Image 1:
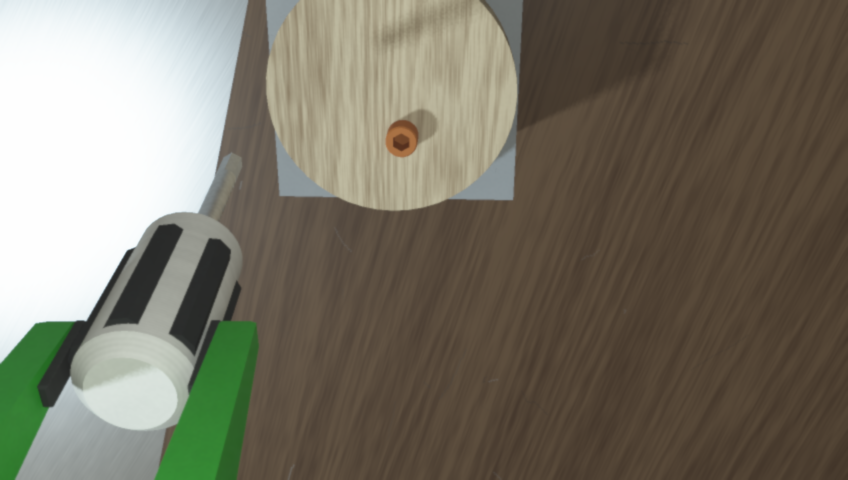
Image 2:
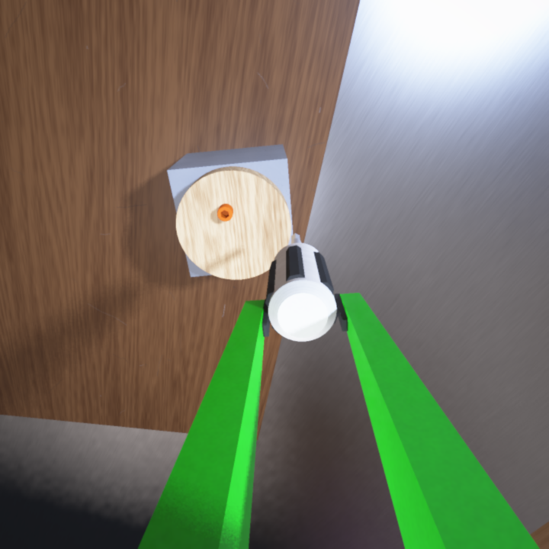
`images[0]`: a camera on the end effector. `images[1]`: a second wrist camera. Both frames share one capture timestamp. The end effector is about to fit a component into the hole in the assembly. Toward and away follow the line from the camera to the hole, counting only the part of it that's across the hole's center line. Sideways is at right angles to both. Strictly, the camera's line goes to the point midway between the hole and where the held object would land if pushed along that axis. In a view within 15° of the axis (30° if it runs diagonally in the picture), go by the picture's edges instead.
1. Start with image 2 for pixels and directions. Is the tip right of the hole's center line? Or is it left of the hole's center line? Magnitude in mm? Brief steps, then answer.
Tip at (295, 237), hole at (224, 214)
Gap along the axis ≈ 35.1 mm
Pushed straight in, it lands at (291, 217)
Its miss has a component of 66.5 px right
Scale that way ≈ 1.63 px/mm
Offset = 66.5 / 1.63 = 40.8 mm
So: right, 40.8 mm
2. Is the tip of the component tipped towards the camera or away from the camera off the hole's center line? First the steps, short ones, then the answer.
Tip at (295, 237)
50 mm back along its center line: (298, 270)
If it were straight, that would be at (304, 281)
The difference has a component of 10.5 px towards the camera
At about 2.2 px/mm, that's 10.5 / 2.2 = 4.8 mm
Its rear end leans asin(4.8 / 50) = 6° that way, so its tip points away from the camera
So: away
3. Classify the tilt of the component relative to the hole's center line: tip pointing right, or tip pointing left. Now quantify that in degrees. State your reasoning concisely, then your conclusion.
Tip at (295, 237)
50 mm back along its center line: (298, 270)
If it were straight, that would be at (304, 281)
The difference has a component of 7.1 px left
At about 2.44 px/mm, that's 7.1 / 2.44 = 2.9 mm
Its rear end leans asin(2.9 / 50) = 3° that way, so its tip points right
So: right, 3°
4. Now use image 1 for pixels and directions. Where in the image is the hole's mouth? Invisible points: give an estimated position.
(401, 142)
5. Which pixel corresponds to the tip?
(233, 161)
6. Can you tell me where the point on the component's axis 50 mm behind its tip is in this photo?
(186, 266)
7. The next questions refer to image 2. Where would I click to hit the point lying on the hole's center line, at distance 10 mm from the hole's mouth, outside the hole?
(223, 219)
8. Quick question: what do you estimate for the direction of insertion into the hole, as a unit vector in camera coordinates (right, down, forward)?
[-0.03, -0.45, 0.89]
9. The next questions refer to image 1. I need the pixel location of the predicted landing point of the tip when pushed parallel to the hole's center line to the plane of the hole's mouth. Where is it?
(262, 121)
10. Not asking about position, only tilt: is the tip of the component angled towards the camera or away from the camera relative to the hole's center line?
towards
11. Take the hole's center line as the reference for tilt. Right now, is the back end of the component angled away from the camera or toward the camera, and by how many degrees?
Away from the camera, 4 degrees
